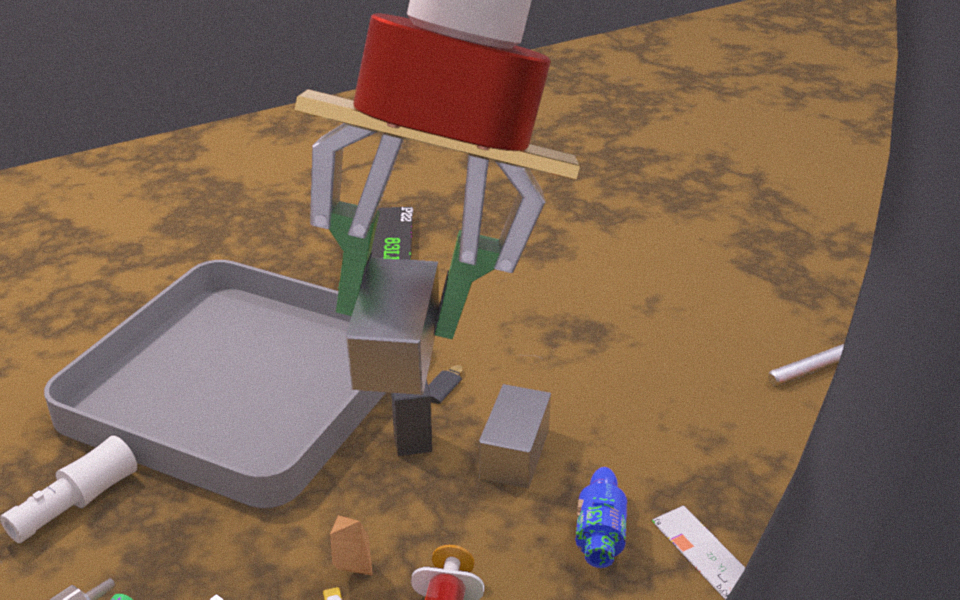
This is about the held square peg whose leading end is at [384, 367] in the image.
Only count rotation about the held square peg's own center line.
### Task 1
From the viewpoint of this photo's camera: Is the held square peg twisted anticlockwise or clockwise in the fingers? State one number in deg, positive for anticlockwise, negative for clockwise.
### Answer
13
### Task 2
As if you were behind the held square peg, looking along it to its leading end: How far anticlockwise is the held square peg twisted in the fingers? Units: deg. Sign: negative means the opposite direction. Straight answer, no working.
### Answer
-13
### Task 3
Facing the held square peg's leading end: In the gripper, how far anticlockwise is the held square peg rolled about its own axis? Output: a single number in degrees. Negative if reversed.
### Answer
13
